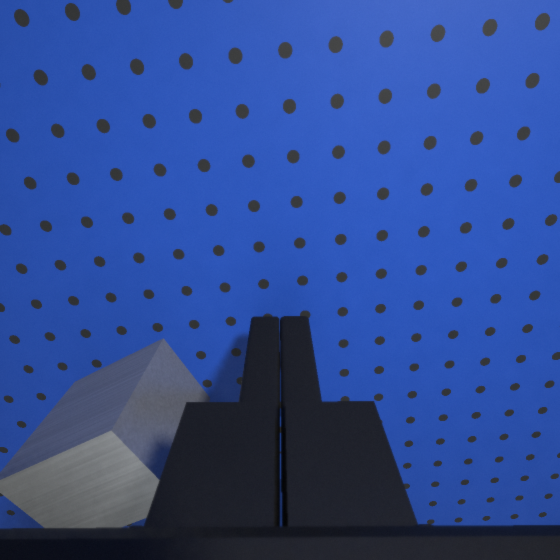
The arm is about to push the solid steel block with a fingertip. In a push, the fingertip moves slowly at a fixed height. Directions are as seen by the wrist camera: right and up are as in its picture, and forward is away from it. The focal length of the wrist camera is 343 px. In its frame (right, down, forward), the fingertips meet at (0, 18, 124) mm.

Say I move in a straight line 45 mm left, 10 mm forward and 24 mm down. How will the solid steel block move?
It slides along with almost no turn.

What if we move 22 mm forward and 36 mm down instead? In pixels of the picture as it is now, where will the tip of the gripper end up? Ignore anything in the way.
(279, 407)

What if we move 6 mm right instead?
(295, 329)

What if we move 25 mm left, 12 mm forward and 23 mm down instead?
(215, 382)
